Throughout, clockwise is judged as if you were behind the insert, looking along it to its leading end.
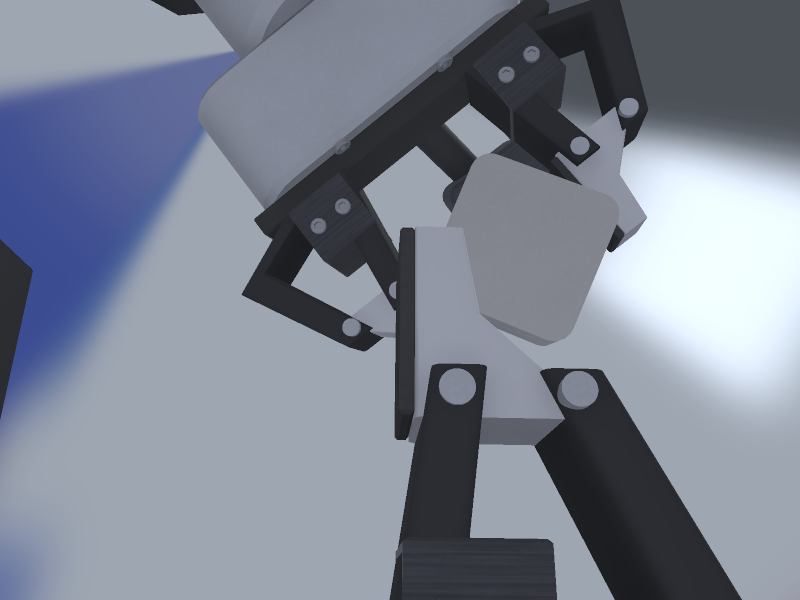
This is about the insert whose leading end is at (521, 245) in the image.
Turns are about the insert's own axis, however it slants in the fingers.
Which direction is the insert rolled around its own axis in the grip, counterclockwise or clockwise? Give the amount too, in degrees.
29° clockwise
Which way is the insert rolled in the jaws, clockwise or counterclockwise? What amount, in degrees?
29° clockwise
